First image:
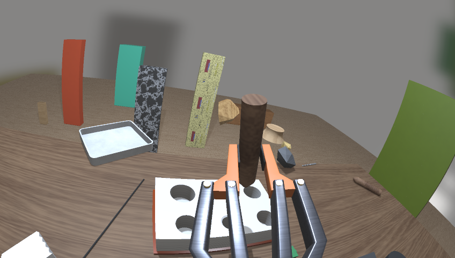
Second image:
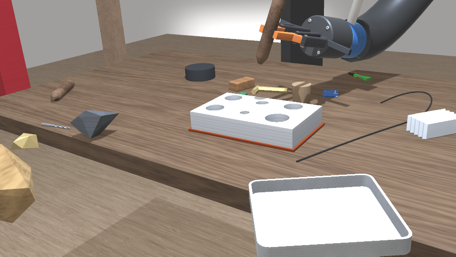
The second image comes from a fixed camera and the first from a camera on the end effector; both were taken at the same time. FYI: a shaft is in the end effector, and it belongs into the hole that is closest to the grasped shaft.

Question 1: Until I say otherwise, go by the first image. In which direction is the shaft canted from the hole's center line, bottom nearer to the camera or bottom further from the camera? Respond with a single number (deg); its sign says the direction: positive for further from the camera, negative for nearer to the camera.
16.4
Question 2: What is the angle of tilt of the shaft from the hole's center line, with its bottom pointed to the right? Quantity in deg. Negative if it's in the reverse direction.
8.6
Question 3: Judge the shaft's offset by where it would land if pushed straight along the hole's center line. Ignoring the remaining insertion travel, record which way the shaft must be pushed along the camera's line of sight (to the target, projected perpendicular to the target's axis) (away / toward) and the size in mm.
Toward, 2 mm
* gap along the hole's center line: 55 mm
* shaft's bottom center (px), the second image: (259, 63)
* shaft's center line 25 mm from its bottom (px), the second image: (265, 46)
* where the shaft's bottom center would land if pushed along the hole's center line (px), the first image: (231, 220)
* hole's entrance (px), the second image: (262, 101)
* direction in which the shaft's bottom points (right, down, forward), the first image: [-0.01, 0.81, 0.58]
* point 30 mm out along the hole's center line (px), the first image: (237, 204)
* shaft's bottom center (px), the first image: (245, 185)
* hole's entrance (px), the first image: (230, 222)
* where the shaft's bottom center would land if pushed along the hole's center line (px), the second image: (260, 102)
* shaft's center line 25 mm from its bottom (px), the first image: (247, 167)
